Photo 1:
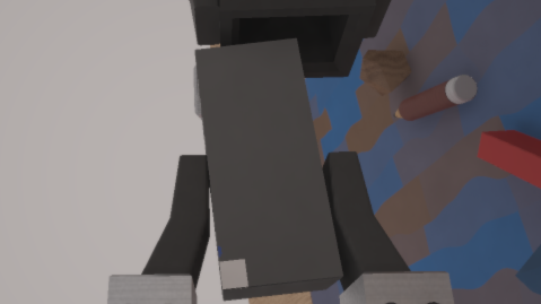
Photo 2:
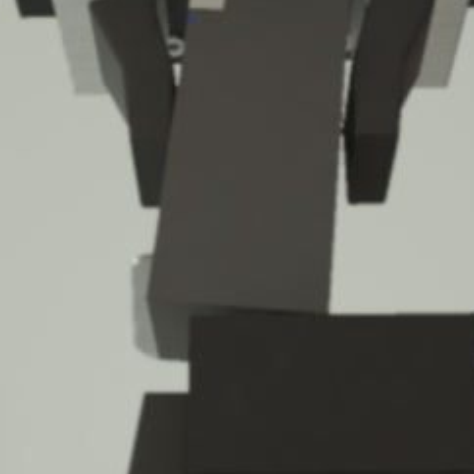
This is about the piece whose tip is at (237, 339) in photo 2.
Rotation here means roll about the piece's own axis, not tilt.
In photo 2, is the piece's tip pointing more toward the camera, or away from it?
Toward
